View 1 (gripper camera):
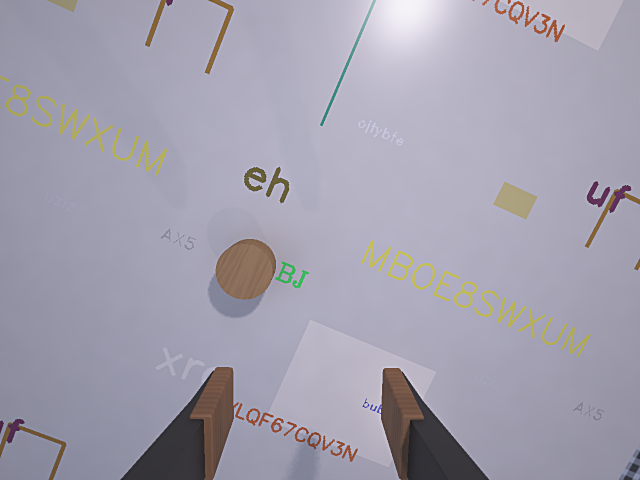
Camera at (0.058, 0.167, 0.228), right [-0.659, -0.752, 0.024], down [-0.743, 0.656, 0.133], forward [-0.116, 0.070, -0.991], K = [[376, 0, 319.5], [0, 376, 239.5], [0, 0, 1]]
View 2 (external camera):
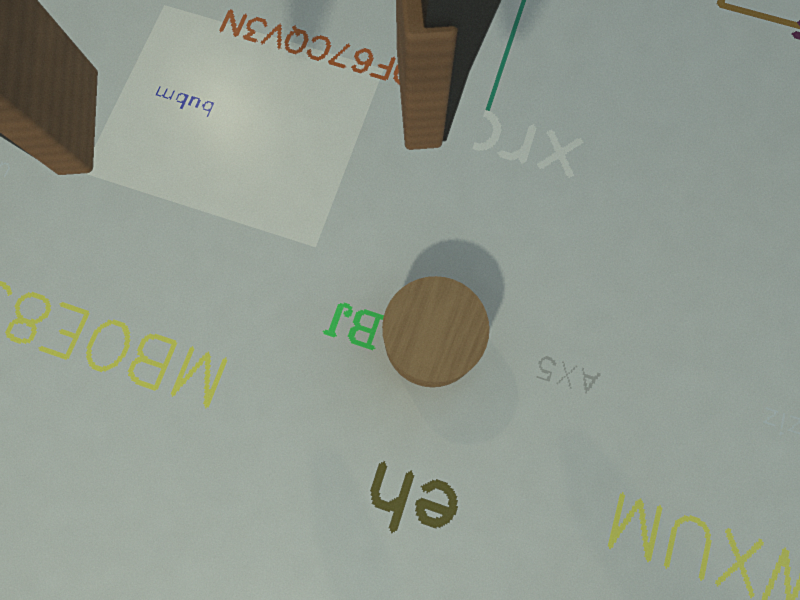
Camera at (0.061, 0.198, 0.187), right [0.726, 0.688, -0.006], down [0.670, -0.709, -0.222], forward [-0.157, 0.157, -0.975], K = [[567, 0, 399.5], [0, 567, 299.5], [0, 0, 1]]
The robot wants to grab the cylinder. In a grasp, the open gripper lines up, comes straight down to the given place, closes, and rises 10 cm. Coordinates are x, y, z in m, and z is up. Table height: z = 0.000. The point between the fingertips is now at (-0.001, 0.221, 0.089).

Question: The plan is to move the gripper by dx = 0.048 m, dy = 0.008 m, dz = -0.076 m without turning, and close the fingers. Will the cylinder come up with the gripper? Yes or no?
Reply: Yes

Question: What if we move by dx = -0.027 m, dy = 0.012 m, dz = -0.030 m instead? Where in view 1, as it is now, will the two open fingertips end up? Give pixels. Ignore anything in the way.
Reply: (266, 414) and (386, 415)

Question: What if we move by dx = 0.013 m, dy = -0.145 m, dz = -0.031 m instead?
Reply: (469, 130) and (598, 132)

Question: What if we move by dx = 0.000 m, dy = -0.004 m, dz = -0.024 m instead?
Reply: (251, 359) and (378, 360)

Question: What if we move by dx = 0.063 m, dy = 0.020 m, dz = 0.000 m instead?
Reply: (79, 311) and (235, 312)
